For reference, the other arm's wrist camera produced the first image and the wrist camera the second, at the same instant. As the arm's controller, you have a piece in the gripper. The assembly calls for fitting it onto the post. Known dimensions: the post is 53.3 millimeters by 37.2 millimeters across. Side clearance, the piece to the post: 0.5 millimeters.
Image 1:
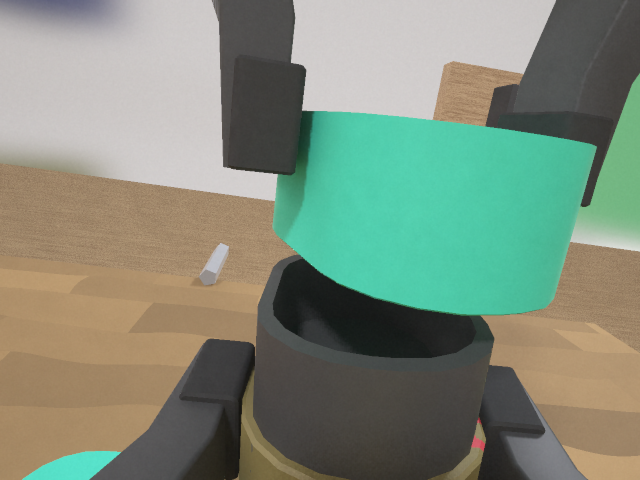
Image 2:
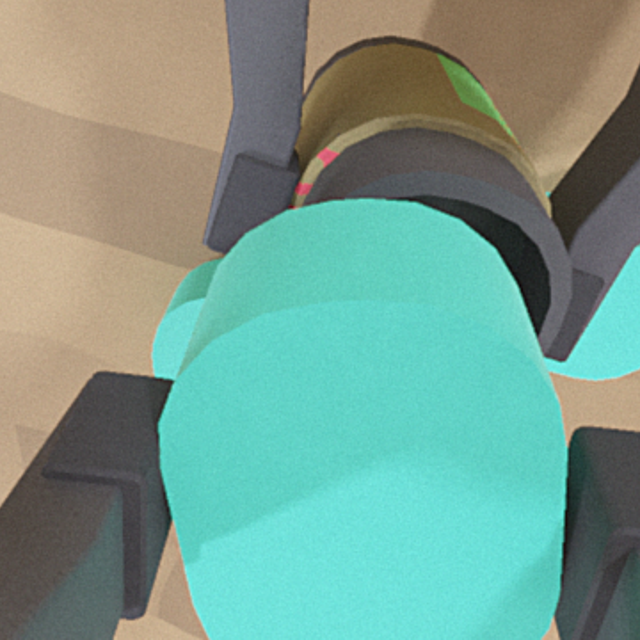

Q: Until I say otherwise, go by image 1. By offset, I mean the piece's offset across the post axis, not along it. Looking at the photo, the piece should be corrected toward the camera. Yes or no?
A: Yes
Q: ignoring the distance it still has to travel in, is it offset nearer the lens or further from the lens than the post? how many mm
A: further from the lens, 4.8 mm
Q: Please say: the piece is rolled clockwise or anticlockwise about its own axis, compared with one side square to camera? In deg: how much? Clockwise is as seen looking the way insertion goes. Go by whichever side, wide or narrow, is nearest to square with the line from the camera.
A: anticlockwise, 35°
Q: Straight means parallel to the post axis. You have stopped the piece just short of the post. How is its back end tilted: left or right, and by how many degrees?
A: Right, 2°
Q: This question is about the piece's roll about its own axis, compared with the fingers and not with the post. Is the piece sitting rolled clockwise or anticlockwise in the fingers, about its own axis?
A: anticlockwise
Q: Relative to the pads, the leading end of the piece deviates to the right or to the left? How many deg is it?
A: 0°
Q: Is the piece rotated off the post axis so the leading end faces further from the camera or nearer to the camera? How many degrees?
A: 0°
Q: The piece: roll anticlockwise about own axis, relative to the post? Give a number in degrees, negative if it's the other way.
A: +24
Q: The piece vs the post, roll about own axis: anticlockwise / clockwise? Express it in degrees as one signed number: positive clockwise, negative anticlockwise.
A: -24
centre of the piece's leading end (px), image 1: [394, 252]
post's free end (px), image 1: [367, 292]
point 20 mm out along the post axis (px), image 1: [380, 183]
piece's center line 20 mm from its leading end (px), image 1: [413, 144]
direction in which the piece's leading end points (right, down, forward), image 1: [-0.13, 0.96, 0.25]
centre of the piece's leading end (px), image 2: [366, 395]
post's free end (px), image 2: [406, 349]
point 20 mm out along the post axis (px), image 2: [421, 451]
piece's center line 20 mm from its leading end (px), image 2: [366, 511]
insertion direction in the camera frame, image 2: [0.00, -0.44, 0.90]
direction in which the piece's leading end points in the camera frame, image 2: [0.04, -0.43, 0.90]
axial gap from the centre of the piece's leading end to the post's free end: 6.9 mm
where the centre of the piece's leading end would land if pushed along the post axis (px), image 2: [364, 363]
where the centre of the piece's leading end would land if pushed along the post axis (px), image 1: [389, 286]
